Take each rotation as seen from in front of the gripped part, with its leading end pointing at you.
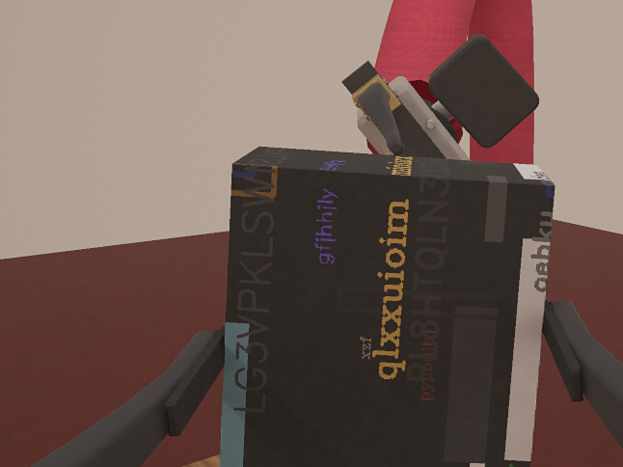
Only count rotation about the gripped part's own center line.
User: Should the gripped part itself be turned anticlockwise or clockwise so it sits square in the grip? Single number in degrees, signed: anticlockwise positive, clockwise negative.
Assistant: -9
